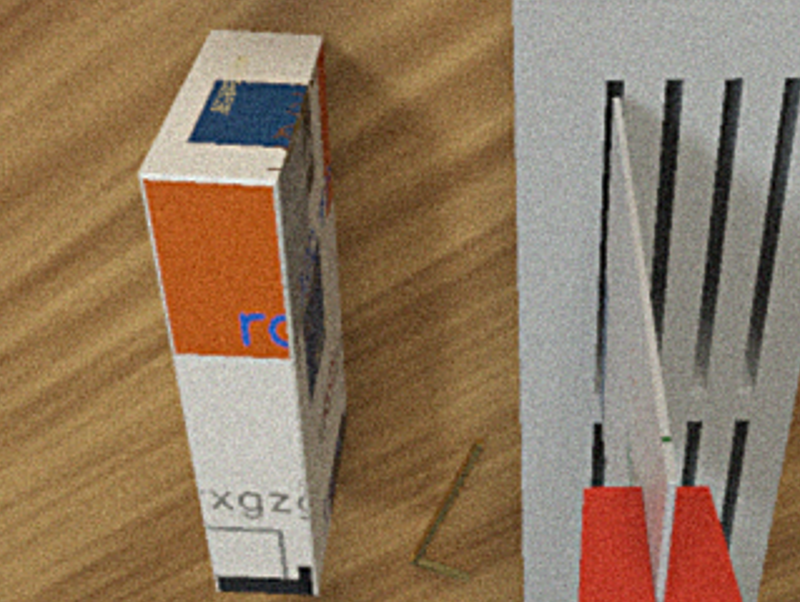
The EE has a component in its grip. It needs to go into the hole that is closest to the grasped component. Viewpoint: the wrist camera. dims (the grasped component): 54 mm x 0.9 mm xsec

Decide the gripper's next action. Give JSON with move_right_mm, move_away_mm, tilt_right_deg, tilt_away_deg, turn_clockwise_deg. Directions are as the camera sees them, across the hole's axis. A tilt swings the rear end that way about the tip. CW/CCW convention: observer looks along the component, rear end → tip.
{"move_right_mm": 0.0, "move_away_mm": -0.1, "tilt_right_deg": 0, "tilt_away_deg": 0, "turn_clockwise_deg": 0}
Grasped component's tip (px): (609, 265)
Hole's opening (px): (607, 254)
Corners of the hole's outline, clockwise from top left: (605, 80), (624, 80), (609, 395), (594, 395)
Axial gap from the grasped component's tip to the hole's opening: 3.4 mm
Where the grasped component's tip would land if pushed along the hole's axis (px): (607, 255)
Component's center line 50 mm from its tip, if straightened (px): (630, 460)
